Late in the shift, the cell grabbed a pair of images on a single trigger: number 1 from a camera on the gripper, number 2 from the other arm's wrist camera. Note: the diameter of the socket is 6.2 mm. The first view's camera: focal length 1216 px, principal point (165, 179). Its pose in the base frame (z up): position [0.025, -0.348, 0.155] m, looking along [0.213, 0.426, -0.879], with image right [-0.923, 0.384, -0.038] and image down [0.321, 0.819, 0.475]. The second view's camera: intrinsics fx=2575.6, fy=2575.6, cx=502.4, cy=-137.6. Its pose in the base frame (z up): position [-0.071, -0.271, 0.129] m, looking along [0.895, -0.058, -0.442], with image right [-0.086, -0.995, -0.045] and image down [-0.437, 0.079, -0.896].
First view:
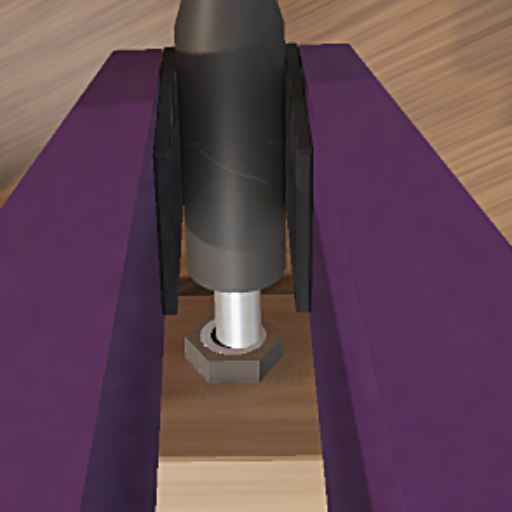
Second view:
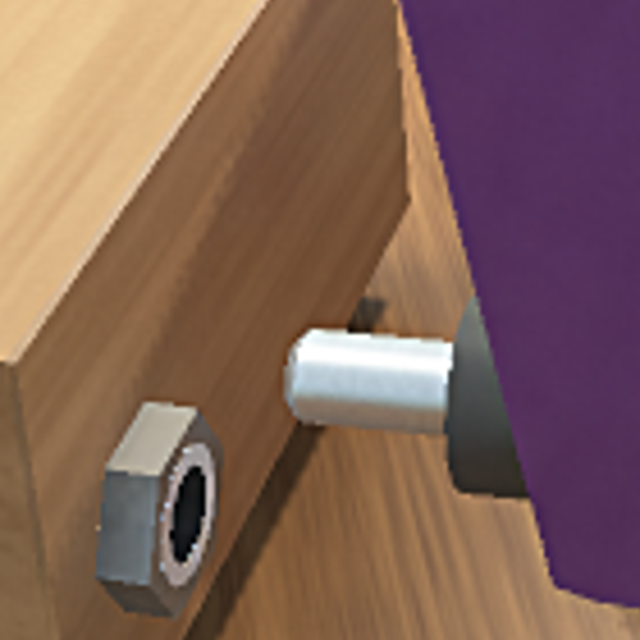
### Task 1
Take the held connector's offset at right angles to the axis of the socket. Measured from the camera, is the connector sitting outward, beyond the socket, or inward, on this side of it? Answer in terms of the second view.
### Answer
Inward
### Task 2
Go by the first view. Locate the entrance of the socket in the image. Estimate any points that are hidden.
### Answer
(233, 334)
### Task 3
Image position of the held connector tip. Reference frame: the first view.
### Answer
(238, 338)
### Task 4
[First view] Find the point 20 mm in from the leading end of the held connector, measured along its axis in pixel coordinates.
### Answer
(234, 198)
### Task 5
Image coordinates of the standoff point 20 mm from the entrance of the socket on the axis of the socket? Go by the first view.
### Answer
(230, 205)
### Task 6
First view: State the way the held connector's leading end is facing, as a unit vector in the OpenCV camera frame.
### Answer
[0.05, 0.86, 0.50]
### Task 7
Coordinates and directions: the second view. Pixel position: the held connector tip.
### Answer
(296, 374)
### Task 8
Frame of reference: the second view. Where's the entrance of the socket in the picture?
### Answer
(188, 514)
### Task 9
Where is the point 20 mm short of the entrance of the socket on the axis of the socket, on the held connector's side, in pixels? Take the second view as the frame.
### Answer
(493, 559)
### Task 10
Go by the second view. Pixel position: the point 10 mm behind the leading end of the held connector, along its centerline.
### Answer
(456, 390)
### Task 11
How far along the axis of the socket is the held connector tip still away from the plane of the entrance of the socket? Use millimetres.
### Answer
8.5 mm
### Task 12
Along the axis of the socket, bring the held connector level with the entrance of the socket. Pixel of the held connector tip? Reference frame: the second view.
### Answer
(163, 357)
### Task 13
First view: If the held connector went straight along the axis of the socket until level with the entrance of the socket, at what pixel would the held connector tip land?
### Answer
(240, 394)
